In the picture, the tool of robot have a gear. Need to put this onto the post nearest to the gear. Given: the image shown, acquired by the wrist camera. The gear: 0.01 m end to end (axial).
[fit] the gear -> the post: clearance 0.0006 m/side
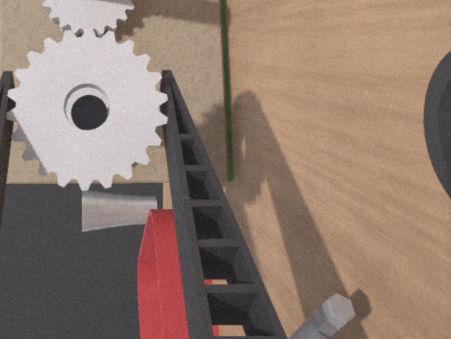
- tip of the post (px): [89, 113]
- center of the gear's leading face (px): [87, 109]
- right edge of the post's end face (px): [107, 113]
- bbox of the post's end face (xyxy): [71, 94, 107, 131]
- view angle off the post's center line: 2°
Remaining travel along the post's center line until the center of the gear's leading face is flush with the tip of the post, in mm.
Hard to tell when looking along the axis: about 5 to 21 mm. A look from the side would help.
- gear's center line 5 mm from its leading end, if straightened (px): [87, 108]
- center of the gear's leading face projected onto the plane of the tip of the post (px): [88, 110]
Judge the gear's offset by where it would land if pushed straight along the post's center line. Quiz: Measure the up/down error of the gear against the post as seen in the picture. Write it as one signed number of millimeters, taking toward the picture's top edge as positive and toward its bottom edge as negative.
+0.7 mm
